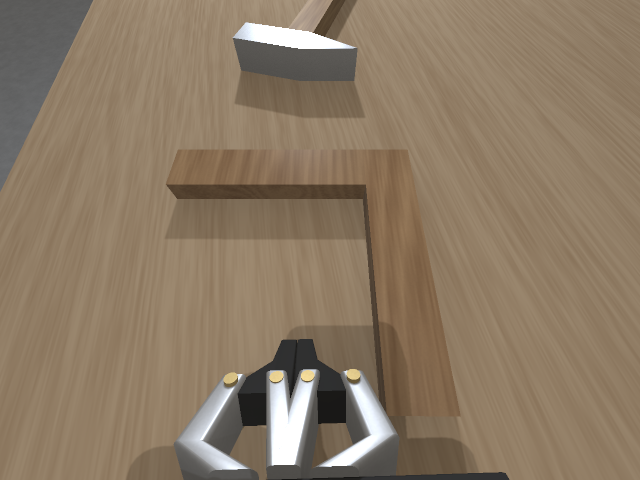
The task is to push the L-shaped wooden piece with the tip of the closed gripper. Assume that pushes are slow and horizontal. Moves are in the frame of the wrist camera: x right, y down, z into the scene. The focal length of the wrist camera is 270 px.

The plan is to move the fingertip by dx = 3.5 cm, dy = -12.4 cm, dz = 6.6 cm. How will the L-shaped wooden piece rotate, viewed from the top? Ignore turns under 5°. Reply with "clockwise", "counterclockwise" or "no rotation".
no rotation

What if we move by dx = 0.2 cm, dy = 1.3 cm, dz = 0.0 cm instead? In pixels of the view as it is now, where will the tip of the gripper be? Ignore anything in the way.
[302, 384]

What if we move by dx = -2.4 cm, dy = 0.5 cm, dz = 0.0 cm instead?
[240, 364]

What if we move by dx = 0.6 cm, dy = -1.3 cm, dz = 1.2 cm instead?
[312, 315]

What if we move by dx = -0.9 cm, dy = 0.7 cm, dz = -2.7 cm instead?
[261, 412]
